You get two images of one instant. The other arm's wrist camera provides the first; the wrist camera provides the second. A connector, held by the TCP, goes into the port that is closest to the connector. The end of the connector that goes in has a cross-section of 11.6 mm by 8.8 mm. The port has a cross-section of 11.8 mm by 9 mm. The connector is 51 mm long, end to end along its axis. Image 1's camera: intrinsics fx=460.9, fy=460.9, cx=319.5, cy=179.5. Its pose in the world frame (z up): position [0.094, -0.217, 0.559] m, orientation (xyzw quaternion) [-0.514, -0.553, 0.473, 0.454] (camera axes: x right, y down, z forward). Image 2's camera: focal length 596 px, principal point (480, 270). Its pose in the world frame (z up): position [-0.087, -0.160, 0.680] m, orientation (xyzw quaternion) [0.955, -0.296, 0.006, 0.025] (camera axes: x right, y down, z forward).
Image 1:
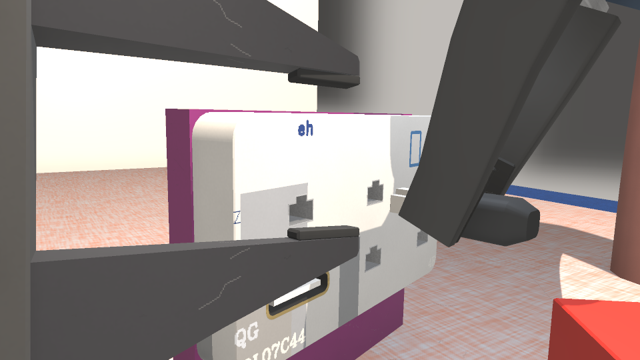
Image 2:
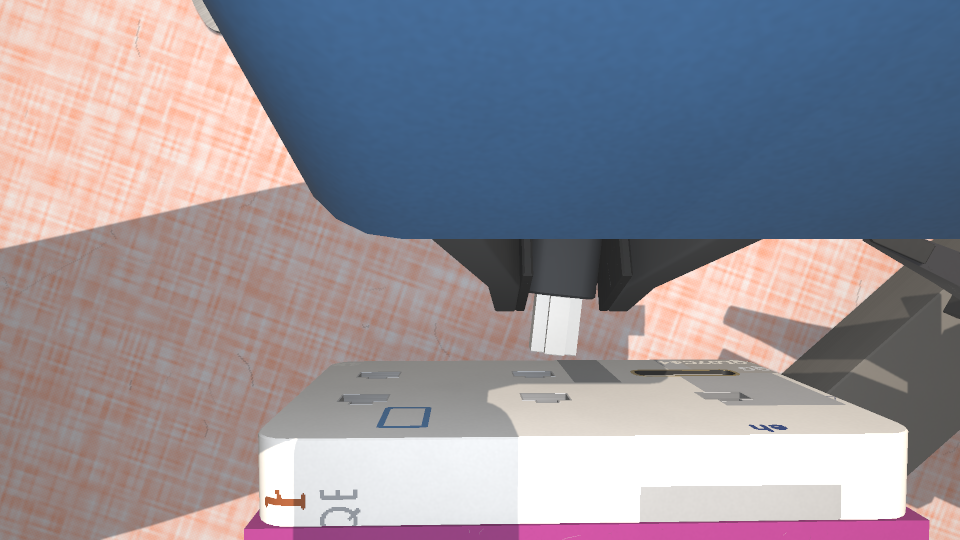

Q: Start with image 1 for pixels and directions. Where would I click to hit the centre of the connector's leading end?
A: (398, 201)
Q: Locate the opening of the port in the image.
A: (375, 194)
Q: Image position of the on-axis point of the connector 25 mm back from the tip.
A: (458, 212)
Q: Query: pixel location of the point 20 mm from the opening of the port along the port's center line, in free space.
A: (420, 200)
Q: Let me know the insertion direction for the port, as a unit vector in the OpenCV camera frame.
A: [-0.79, -0.10, 0.60]
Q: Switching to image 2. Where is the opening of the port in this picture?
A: (545, 396)
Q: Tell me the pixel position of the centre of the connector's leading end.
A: (551, 351)
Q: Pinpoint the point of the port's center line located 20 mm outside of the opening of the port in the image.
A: (545, 320)
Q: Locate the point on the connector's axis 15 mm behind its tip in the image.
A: (558, 294)
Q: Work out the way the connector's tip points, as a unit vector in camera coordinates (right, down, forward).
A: [-0.11, 0.99, 0.04]
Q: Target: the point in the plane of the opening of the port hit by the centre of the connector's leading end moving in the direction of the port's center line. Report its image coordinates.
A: (551, 395)
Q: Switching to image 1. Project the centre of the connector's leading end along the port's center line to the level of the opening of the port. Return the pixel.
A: (372, 198)
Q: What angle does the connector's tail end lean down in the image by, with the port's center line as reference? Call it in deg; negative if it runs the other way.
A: +1
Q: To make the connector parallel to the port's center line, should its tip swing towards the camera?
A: yes
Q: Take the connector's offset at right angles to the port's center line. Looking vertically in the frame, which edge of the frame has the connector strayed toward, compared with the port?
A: The bottom edge
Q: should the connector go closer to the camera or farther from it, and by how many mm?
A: farther from the camera, 2 mm
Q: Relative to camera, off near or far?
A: Near
